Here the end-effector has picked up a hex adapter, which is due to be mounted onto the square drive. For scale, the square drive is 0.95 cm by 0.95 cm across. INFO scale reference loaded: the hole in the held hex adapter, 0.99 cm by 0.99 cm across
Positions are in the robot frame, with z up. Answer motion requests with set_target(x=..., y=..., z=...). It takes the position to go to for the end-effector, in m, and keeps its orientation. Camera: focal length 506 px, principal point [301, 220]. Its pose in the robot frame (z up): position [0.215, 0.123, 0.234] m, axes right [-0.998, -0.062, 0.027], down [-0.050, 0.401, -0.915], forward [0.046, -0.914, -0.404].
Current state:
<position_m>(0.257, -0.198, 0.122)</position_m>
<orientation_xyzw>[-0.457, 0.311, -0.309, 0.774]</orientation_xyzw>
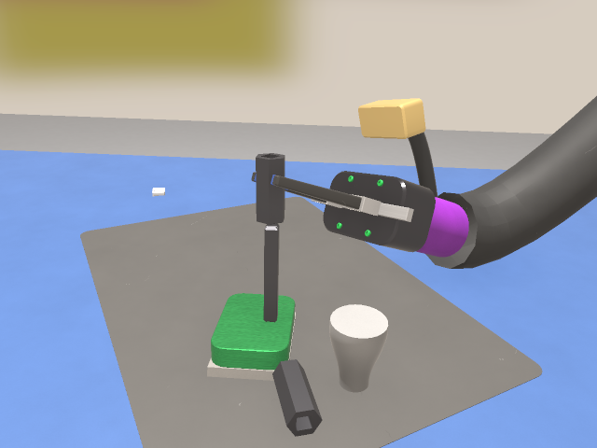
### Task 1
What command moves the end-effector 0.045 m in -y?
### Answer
set_target(x=0.257, y=-0.243, z=0.122)
